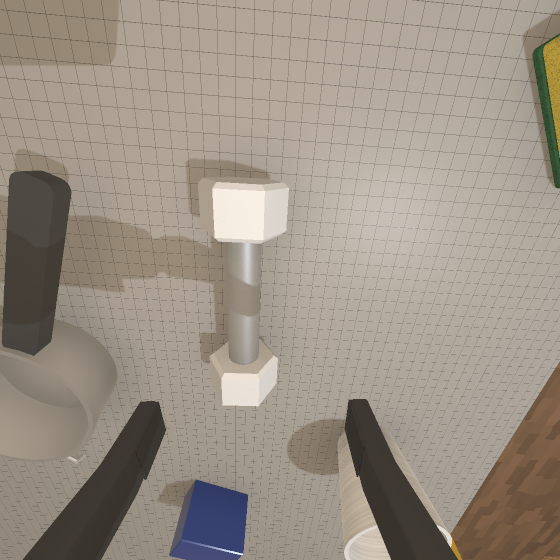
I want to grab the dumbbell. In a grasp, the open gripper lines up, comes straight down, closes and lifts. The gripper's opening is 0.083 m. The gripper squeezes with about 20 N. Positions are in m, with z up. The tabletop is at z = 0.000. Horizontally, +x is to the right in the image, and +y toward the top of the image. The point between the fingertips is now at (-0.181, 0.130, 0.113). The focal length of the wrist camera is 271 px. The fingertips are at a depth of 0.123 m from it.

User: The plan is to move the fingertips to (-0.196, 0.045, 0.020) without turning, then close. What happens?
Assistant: The fingers miss it, and close on air.

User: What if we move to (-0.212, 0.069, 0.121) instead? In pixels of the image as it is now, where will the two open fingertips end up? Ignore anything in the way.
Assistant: (118, 512) and (279, 510)

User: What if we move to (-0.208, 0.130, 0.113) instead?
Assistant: (102, 416) and (287, 414)
